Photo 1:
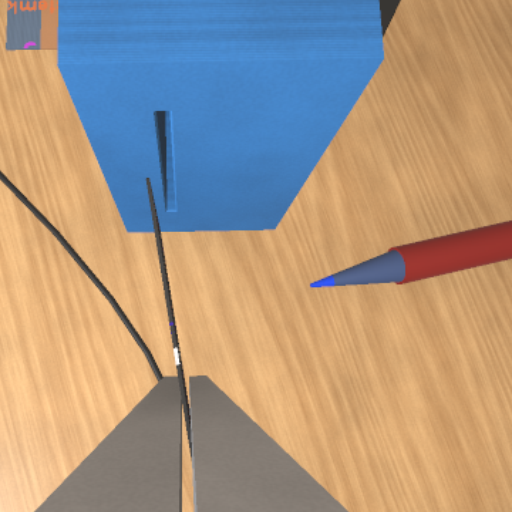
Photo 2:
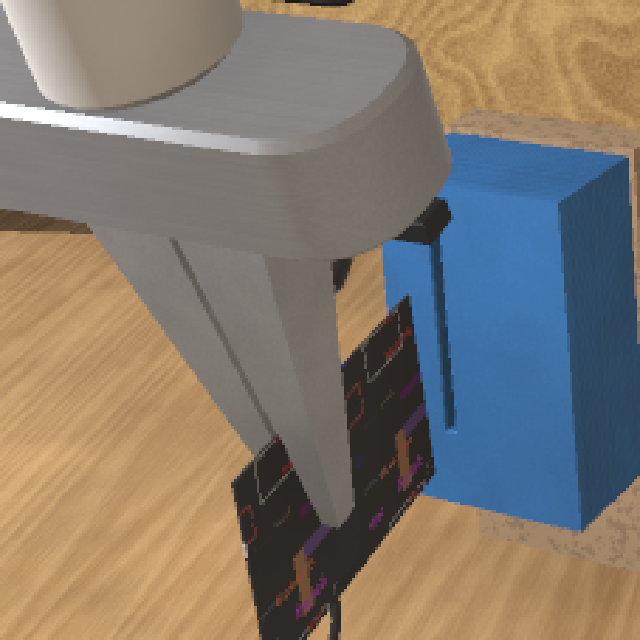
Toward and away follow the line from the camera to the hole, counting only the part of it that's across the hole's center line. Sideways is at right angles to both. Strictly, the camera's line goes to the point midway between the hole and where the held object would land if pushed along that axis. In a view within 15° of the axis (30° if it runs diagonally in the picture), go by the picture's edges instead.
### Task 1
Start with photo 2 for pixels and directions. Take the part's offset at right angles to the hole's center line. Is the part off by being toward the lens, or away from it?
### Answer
Away from the lens, 11.6 mm.

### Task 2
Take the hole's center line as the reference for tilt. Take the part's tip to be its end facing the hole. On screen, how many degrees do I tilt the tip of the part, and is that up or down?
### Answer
9°, down

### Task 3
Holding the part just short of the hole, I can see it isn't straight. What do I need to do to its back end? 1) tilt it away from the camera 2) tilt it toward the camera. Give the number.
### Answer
1

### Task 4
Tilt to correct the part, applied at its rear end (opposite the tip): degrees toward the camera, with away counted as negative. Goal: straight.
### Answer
-3°

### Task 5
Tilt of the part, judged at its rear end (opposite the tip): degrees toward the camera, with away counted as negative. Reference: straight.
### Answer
3°

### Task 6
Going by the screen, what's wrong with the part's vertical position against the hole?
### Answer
It's low
